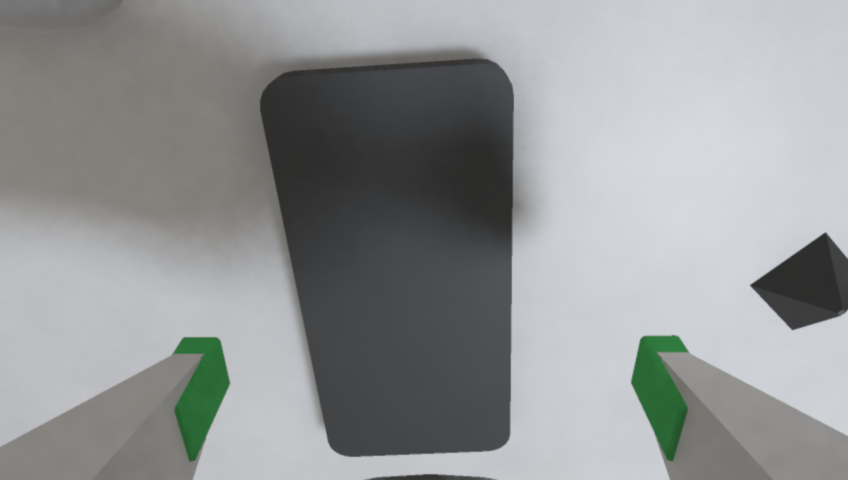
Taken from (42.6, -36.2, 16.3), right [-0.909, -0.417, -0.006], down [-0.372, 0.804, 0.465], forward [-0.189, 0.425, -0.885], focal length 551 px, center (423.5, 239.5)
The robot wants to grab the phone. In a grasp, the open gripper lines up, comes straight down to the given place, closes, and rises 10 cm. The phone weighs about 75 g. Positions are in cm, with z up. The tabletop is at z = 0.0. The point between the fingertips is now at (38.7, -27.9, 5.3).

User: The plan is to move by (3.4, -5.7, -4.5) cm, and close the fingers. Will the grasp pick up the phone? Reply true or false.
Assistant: false

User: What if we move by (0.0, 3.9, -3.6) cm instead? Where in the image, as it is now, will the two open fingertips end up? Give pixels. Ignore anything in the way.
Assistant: (229, 373) and (533, 372)
